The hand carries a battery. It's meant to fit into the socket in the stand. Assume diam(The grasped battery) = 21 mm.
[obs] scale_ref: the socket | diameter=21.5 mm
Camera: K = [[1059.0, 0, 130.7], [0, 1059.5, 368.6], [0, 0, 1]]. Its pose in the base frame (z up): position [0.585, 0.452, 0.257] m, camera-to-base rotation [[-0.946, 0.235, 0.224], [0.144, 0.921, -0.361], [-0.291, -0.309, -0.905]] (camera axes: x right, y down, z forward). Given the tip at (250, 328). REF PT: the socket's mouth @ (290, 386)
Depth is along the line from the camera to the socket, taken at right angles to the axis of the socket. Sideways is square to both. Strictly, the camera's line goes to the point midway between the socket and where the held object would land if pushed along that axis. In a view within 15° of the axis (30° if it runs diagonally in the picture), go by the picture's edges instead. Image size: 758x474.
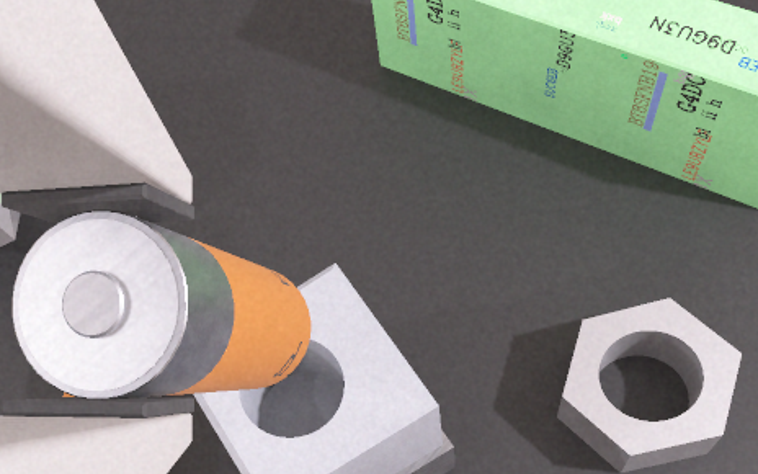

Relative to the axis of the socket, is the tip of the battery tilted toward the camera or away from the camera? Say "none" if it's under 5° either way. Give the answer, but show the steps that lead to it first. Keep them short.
Tip at (250, 328)
50 mm back along its center line: (155, 313)
If it were straight, that would be at (177, 194)
The difference has a component of 84.5 px toward the camera
At about 6.86 px/mm, that's 84.5 / 6.86 = 12.3 mm
Its back end leans asin(12.3 / 50) = 14° that way, so its tip points away from the camera
So: away
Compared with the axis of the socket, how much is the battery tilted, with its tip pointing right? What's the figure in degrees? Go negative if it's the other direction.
+11
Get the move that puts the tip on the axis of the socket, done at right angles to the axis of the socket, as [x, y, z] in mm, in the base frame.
[-1.4, -0.4, 0.0]
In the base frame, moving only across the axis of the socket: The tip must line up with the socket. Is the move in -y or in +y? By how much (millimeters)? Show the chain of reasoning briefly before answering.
Move right ≈ 1.4 mm, along [-0.96, -0.26, 0.00]
Move away from the camera ≈ 0.0 mm, along [0.26, -0.96, 0.00]
y: 1.4 × -0.26 + 0.0 × -0.96 = -0.4 mm
So: -y, 0.4 mm
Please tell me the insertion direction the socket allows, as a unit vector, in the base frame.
[0.00, 0.00, -1.00]
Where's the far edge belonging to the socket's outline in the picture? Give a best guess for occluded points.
(267, 343)
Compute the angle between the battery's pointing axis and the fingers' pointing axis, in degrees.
0°
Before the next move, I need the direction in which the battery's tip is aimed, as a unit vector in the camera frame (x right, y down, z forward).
[0.35, 0.00, 0.94]
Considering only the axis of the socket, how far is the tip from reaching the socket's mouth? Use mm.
36.6 mm
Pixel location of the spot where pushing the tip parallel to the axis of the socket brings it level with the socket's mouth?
(284, 390)
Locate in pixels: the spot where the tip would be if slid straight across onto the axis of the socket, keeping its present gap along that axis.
(258, 323)
